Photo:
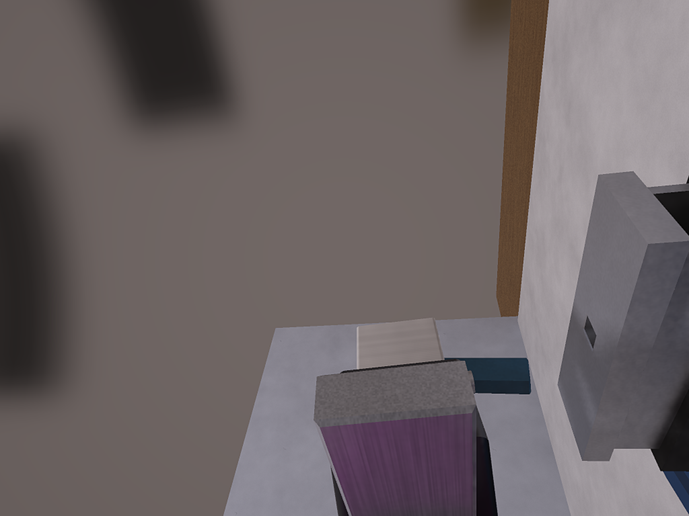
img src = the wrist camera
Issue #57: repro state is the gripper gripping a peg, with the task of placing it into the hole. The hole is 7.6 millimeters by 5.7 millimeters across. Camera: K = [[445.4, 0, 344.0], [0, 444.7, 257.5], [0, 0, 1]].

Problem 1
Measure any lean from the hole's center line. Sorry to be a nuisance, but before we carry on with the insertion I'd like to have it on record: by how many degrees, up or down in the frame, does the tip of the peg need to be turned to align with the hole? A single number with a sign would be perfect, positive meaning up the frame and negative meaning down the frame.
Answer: +2°

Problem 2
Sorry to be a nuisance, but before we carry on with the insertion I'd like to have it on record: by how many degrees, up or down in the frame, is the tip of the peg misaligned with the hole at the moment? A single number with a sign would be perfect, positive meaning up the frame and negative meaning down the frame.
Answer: -2°

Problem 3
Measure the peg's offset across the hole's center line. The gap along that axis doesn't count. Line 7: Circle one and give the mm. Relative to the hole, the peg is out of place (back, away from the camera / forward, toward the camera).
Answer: Forward, toward the camera, 7 mm

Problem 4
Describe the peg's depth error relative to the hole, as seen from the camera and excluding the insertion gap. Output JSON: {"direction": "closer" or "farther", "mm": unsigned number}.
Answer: {"direction": "closer", "mm": 7}

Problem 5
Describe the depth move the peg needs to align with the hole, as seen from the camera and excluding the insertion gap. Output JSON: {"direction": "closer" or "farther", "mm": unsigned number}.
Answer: {"direction": "farther", "mm": 7}

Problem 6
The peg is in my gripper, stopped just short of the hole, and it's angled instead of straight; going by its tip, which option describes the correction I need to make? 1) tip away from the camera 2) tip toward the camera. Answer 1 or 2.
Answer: 1

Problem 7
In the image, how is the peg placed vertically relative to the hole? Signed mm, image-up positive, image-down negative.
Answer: -11 mm

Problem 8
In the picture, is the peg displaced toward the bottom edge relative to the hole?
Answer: Yes

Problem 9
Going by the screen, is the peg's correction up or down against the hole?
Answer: The correction is up on the screen.
